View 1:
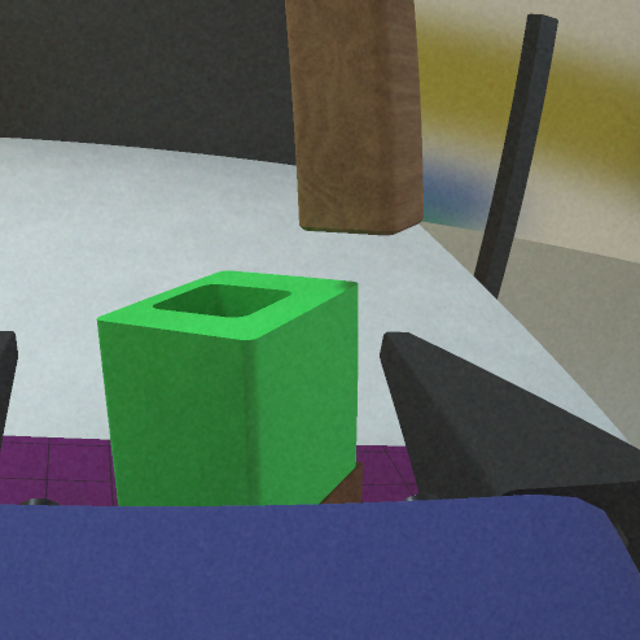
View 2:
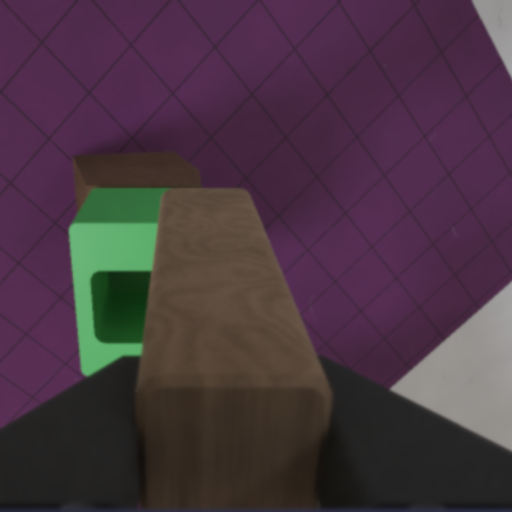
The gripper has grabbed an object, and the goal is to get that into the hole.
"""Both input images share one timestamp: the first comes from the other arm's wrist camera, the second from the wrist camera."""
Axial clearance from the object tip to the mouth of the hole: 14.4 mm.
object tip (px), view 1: (363, 226)
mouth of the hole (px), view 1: (223, 299)
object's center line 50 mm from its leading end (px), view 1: (353, 28)
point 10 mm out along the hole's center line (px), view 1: (220, 258)
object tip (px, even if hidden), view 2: (205, 232)
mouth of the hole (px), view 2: (131, 308)
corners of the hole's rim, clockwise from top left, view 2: (89, 270), (170, 270), (170, 343), (94, 343)
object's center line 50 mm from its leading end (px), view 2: (212, 293)
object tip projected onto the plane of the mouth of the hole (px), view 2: (203, 220)
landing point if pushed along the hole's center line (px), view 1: (364, 281)
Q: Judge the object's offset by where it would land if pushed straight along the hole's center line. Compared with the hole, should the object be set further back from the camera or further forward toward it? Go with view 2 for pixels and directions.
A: Further back
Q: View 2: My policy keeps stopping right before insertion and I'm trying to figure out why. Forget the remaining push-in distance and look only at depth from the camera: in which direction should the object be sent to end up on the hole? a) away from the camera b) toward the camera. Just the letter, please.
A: a
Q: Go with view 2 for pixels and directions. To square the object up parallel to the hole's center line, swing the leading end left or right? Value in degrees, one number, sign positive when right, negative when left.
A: 0
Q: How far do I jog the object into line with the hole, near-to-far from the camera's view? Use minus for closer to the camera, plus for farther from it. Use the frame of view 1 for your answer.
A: -15.0 mm
